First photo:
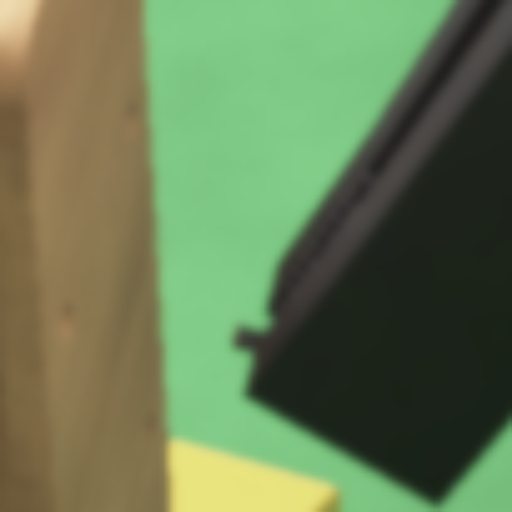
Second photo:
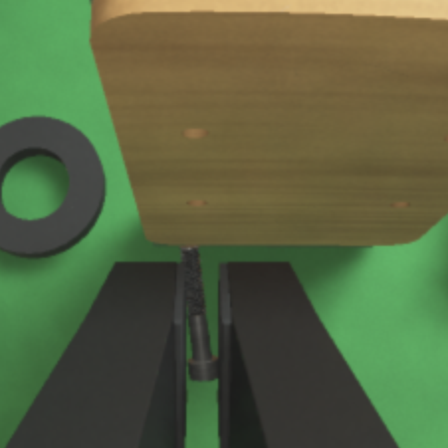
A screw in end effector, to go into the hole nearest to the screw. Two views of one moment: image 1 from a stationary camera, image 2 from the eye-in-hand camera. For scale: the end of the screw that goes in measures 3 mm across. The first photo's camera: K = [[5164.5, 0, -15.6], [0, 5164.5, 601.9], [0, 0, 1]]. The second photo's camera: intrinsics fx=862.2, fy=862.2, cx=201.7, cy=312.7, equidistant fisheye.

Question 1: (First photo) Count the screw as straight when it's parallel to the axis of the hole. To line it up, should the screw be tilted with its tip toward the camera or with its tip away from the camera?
Tilt it 17° with its tip away from the camera.
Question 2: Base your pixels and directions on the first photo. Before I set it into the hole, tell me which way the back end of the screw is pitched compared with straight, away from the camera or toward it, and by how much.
Away from the camera by 17°
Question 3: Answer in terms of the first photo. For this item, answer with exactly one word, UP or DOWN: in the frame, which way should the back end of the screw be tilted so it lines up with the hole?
UP
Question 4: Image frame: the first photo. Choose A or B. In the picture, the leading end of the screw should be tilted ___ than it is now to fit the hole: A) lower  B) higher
A
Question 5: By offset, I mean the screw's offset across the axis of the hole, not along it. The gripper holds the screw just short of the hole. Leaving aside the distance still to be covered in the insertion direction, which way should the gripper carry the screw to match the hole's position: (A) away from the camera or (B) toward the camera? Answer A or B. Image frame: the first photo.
A
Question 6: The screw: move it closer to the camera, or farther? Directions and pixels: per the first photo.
Farther
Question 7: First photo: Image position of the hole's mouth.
(67, 323)
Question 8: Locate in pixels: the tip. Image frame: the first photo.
(234, 335)
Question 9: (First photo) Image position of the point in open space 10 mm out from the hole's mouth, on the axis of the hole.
(163, 328)
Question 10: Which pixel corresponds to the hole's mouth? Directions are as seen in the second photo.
(194, 133)
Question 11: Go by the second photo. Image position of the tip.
(189, 246)
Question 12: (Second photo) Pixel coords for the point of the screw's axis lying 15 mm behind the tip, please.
(200, 345)
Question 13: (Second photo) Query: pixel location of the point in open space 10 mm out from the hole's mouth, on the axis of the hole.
(194, 197)
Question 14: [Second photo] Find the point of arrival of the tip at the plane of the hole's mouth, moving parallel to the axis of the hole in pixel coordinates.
(189, 133)
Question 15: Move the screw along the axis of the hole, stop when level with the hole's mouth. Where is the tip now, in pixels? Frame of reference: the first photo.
(65, 328)
